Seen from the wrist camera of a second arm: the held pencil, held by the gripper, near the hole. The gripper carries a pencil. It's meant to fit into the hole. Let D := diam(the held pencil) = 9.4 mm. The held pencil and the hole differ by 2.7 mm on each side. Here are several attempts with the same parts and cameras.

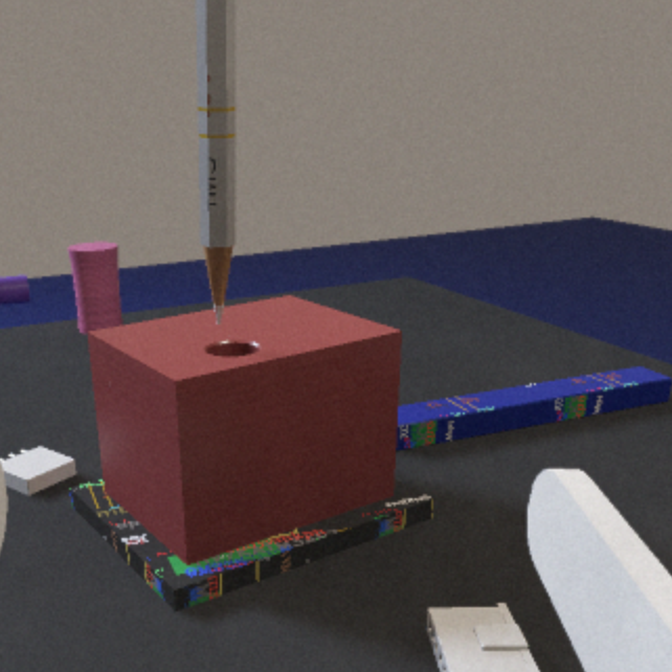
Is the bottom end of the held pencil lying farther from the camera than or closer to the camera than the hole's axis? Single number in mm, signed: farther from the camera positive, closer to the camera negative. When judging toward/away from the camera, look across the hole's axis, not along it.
0.9

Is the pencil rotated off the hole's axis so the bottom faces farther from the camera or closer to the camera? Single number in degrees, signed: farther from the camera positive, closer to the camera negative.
1
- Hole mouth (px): [232, 348]
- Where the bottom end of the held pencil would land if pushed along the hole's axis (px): [220, 347]
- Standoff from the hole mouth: 6.9 mm

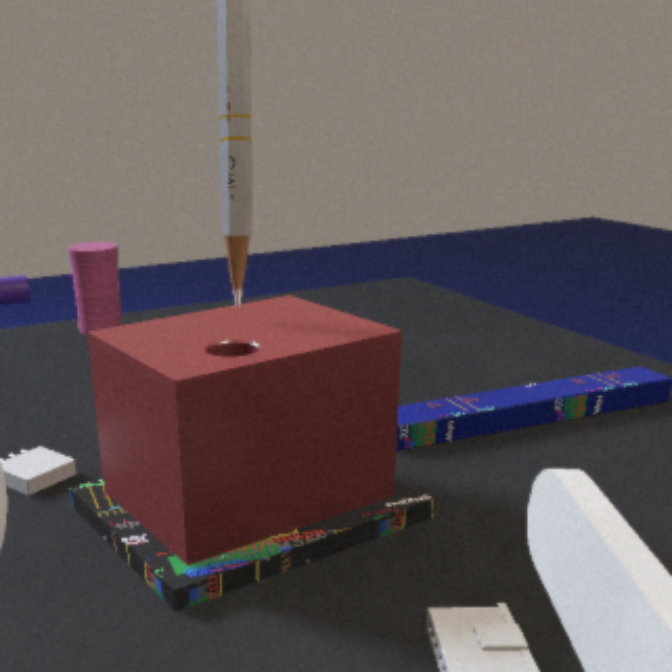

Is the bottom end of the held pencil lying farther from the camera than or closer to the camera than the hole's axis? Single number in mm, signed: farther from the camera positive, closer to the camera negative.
29.0

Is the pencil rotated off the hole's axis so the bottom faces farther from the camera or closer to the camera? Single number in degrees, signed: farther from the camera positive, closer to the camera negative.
-10
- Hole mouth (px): [232, 348]
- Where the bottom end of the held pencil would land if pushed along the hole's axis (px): [238, 321]
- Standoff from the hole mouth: 4.1 mm

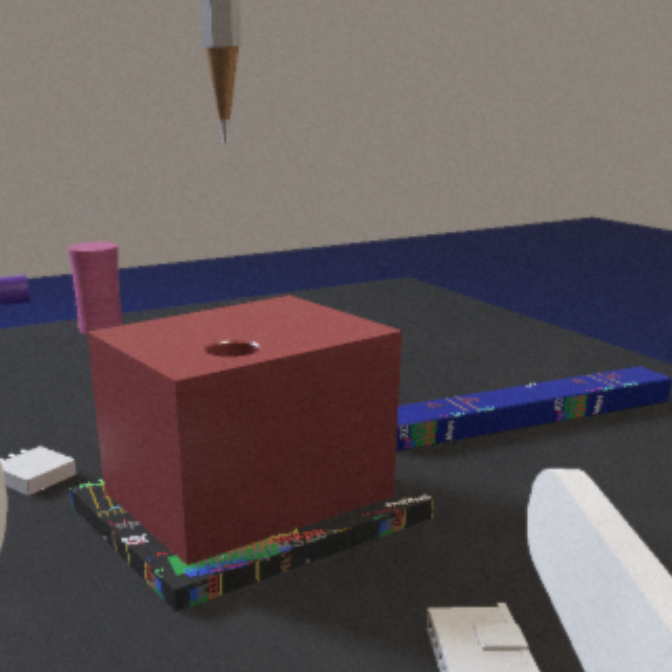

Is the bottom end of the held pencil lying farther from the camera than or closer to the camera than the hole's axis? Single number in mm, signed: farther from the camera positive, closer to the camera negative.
0.0

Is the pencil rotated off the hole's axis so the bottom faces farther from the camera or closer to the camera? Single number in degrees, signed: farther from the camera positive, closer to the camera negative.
0
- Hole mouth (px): [232, 348]
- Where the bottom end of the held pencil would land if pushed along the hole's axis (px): [232, 348]
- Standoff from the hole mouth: 53.7 mm

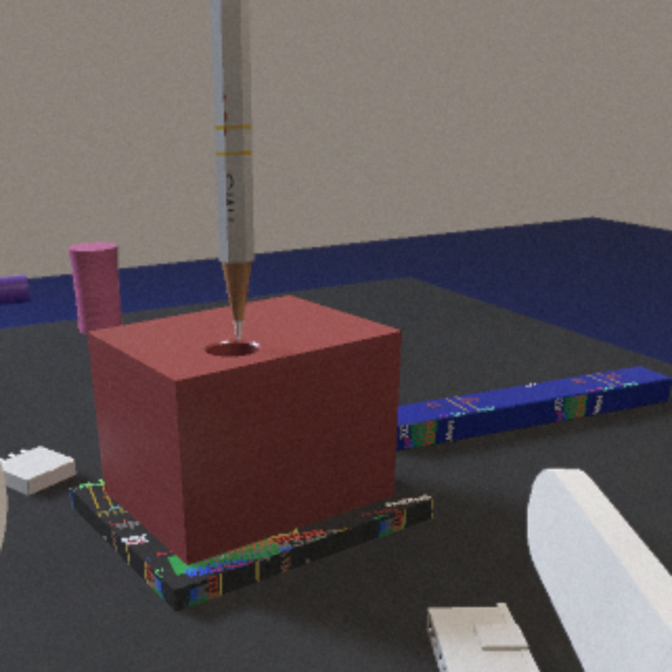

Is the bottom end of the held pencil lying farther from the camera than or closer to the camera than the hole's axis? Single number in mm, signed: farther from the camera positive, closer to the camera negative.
-0.1

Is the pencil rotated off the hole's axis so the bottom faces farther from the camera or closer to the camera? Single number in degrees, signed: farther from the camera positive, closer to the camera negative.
-3
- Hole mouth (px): [232, 348]
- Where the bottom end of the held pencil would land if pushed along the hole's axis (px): [239, 348]
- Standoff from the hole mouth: 2.4 mm

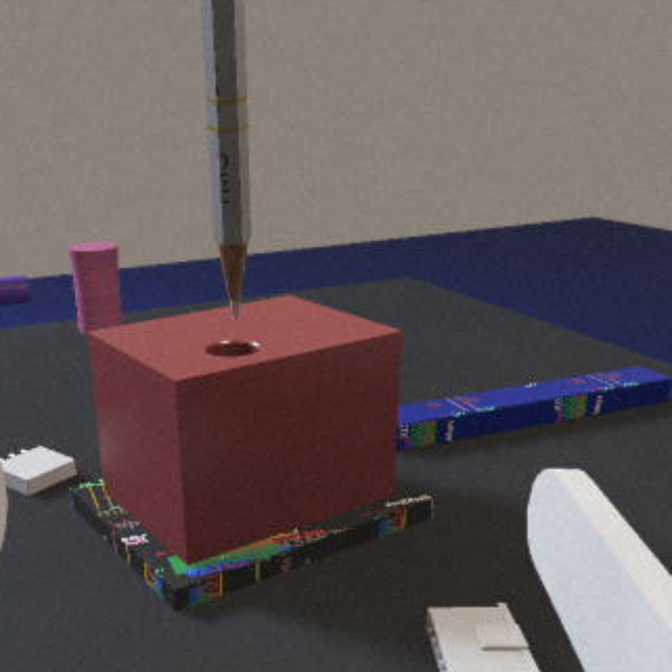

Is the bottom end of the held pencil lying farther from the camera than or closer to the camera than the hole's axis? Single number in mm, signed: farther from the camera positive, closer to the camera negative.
-7.3

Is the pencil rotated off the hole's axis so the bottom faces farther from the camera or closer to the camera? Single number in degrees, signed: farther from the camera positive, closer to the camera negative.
11
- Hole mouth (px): [232, 348]
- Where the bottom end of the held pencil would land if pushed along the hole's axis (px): [237, 355]
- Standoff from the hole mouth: 10.4 mm

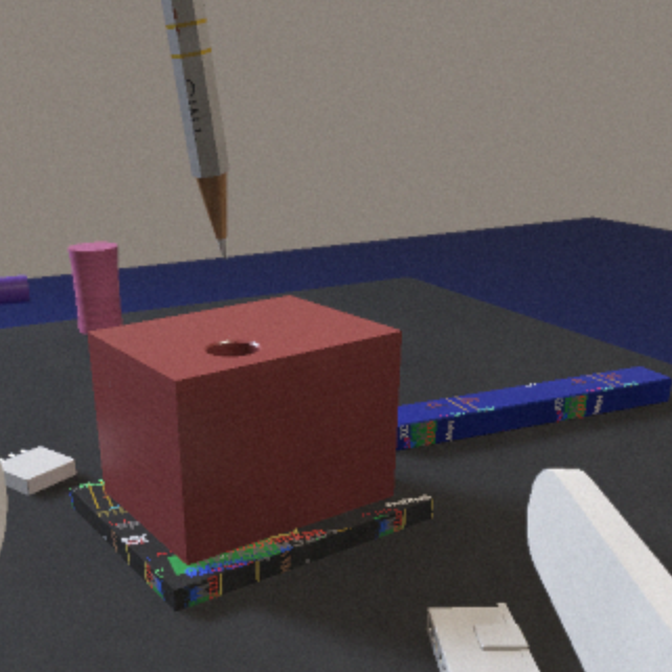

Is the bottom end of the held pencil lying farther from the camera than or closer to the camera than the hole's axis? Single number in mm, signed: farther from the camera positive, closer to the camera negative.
-5.9

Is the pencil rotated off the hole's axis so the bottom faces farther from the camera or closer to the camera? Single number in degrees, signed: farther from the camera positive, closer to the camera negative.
6
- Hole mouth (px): [232, 348]
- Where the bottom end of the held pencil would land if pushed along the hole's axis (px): [228, 354]
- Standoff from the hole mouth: 26.0 mm
